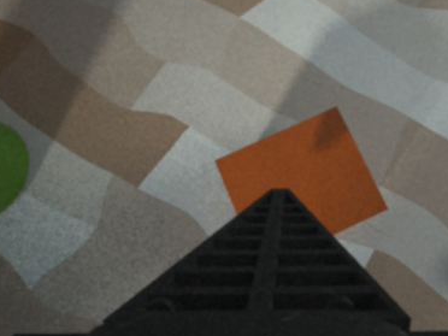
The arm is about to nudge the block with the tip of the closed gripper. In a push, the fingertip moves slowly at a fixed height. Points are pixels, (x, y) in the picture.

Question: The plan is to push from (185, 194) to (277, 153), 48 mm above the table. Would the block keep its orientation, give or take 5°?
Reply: No
